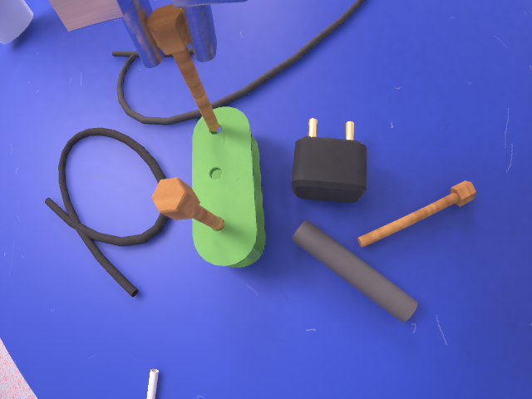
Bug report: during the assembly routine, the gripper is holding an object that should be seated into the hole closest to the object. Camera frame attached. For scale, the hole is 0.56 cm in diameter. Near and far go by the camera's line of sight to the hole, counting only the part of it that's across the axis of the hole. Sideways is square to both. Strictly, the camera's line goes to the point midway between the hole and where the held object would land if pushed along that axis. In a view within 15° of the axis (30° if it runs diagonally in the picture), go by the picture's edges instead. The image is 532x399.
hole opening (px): (215, 128)
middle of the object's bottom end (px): (213, 126)
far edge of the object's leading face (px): (211, 122)
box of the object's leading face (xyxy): [208, 121, 219, 131]
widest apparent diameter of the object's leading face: 11 px
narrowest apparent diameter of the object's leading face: 9 px
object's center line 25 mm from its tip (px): (201, 99)
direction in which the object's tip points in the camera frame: [0.04, 0.21, 0.98]
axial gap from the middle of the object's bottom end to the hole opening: 2.1 mm
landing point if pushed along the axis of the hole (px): (215, 128)
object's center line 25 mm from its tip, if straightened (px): (195, 97)

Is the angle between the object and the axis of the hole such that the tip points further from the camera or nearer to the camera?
further

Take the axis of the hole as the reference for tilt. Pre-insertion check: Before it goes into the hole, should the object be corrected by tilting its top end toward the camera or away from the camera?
Its top end should be tilted 5.3° away from the camera.

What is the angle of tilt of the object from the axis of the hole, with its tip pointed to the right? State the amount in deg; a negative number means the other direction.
-3.7
